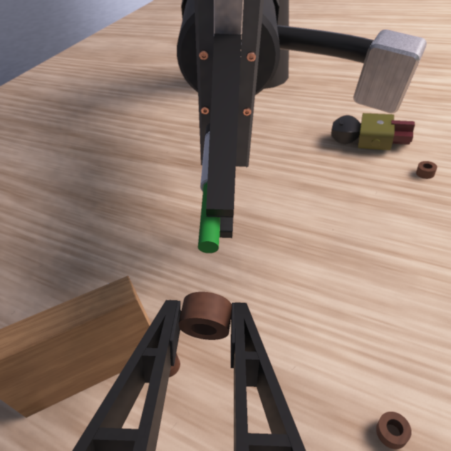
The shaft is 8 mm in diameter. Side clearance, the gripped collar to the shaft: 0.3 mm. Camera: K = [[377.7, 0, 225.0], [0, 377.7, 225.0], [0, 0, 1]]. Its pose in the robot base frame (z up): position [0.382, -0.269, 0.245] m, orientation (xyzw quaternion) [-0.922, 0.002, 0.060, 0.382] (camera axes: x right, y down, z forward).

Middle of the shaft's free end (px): (208, 247)
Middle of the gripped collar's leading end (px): (208, 303)
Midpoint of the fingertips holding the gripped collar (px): (206, 313)
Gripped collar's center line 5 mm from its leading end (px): (205, 317)
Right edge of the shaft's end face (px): (218, 248)
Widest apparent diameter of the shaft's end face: 21 px
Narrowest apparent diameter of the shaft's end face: 12 px
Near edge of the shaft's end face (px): (208, 241)
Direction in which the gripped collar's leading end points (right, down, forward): [0.13, -0.77, 0.62]
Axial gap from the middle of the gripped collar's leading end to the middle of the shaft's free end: 23 mm
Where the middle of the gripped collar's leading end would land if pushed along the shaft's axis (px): (211, 247)
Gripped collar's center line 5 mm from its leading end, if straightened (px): (207, 317)
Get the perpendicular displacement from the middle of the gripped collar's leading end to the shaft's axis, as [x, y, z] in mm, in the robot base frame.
[-1.3, 0.0, 0.2]
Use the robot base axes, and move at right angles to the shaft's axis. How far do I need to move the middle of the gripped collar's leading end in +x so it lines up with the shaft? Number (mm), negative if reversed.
-1
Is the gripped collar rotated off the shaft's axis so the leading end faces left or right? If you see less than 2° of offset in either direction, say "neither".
Right
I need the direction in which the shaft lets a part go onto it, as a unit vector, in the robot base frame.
[0.00, 0.99, 0.11]
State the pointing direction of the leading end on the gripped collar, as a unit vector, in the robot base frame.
[0.10, 0.99, 0.10]
